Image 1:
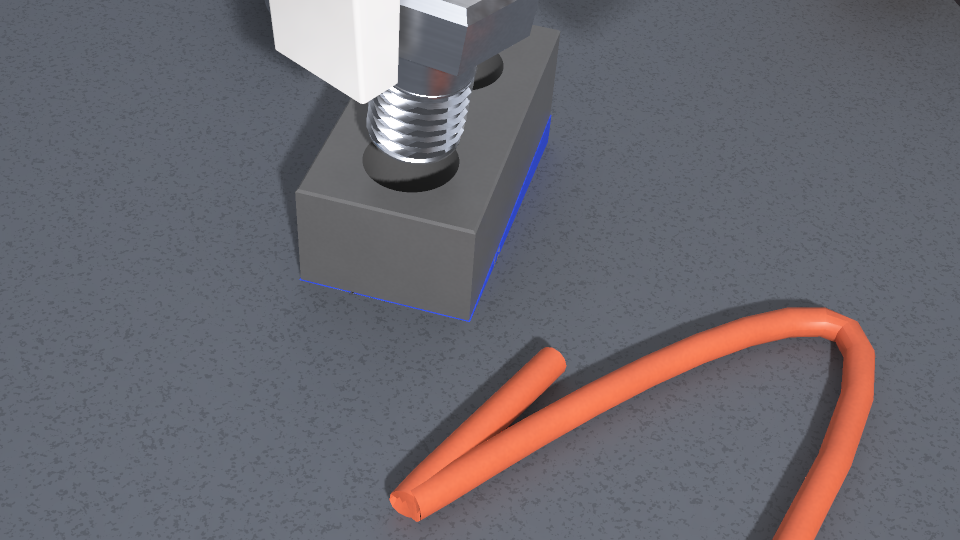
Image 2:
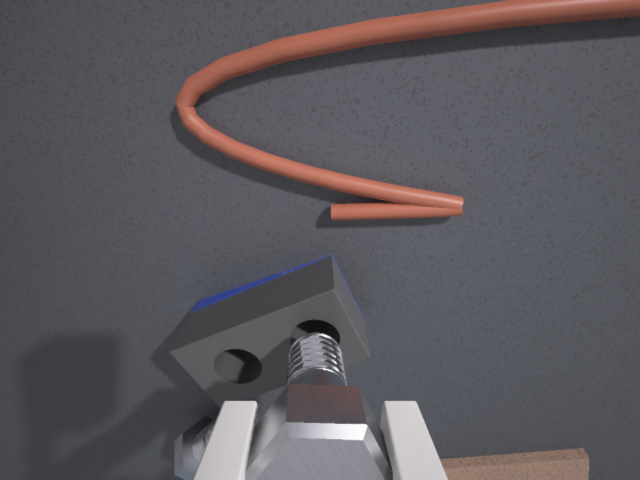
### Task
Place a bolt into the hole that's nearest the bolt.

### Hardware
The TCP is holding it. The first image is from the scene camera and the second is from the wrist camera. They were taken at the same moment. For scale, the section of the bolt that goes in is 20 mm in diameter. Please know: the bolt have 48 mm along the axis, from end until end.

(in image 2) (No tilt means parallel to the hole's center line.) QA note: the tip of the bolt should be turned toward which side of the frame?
Right

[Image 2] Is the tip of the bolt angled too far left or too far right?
Too far left

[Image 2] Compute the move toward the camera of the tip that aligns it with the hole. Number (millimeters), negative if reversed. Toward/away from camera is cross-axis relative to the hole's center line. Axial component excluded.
-0.8

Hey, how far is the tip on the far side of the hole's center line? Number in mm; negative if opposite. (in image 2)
-0.8

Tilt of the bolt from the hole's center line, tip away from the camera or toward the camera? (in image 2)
away

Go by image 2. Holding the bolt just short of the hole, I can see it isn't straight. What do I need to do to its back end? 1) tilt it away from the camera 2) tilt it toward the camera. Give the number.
1
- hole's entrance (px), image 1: [411, 160]
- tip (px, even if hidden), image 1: [414, 130]
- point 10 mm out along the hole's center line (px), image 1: [411, 122]
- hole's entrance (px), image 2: [314, 339]
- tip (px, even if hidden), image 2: [315, 354]
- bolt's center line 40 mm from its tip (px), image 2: [319, 454]
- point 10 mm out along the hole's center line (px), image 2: [314, 359]
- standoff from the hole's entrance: 8.5 mm
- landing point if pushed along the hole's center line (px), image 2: [315, 338]
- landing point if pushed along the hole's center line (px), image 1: [413, 162]
